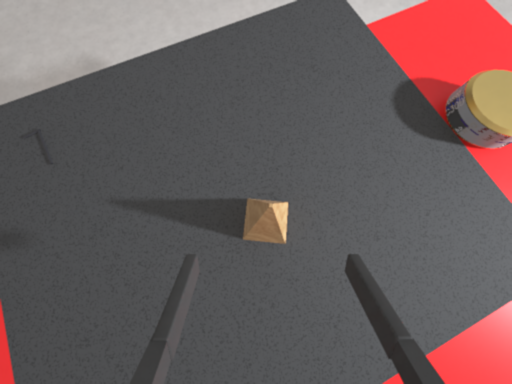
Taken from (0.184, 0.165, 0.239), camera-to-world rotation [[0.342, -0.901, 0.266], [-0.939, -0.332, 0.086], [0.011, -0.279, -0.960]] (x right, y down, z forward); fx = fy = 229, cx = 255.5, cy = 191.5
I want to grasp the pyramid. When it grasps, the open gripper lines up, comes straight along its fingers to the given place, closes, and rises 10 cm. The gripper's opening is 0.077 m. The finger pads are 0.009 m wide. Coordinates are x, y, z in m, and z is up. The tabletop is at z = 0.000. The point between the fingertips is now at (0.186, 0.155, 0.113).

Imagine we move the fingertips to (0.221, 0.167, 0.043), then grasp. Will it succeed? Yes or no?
Yes
